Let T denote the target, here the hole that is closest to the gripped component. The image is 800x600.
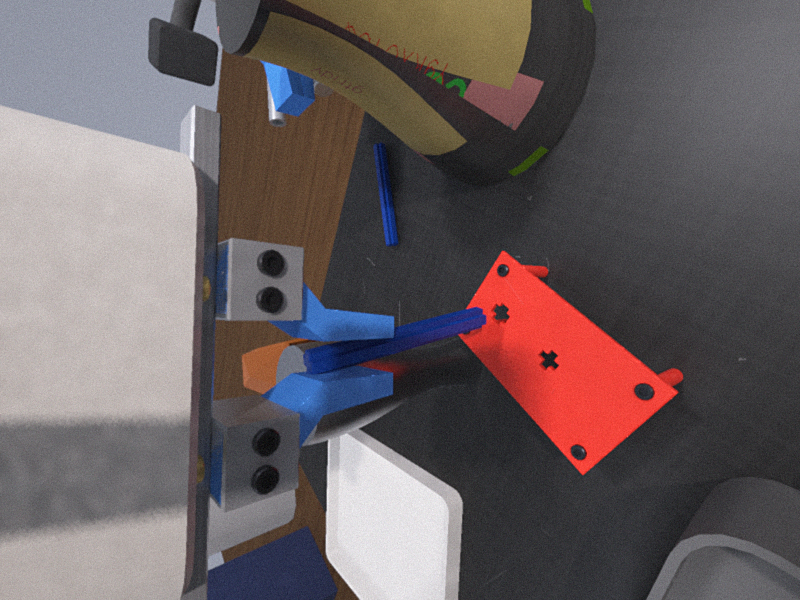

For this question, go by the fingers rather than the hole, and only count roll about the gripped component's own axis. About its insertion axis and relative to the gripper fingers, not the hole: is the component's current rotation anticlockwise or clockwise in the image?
clockwise

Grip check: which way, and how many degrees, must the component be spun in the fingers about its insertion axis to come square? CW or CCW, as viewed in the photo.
CCW 15°

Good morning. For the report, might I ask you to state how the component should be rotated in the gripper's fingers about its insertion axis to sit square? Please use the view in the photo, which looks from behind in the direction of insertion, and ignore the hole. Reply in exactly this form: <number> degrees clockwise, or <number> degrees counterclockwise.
15 degrees counterclockwise

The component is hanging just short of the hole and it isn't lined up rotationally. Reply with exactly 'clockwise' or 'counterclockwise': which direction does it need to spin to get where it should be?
clockwise

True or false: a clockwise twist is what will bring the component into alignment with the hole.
True

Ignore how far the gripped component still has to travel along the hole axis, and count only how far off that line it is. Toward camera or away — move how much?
1.4 mm toward the camera.

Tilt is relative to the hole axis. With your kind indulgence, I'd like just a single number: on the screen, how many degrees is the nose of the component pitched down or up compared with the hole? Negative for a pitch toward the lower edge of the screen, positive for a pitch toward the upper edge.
+8°

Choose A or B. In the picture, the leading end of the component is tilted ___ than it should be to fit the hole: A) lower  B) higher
B

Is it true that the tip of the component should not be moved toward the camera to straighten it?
Yes
